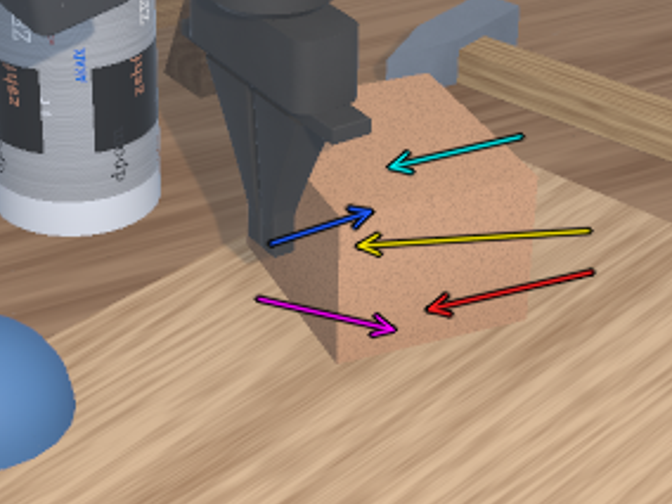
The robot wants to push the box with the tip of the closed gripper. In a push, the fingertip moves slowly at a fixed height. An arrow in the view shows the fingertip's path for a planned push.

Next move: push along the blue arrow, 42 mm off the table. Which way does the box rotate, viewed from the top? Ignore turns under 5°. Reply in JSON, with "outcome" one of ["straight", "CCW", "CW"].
{"outcome": "CCW"}
